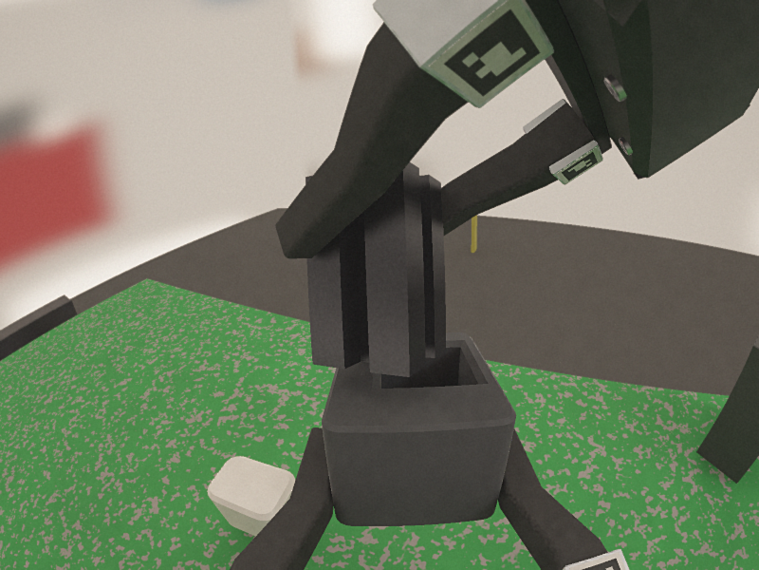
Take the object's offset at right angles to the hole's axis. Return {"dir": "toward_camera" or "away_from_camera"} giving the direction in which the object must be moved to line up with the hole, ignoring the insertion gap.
{"dir": "away_from_camera"}

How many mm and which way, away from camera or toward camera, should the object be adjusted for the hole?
11.2 mm away from the camera.

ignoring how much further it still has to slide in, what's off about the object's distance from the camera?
it's too close

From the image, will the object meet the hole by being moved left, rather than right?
No

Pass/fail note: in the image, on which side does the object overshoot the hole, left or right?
Left

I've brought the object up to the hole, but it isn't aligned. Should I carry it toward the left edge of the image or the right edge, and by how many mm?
The right edge, 13.3 mm

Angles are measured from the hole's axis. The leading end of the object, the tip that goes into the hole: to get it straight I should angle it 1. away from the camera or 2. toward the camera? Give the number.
1

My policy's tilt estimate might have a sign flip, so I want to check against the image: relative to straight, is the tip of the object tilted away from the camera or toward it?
The tip is tilted toward the camera.

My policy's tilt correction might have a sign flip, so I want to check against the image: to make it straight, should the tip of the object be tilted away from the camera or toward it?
The tip should be tilted away from the camera.
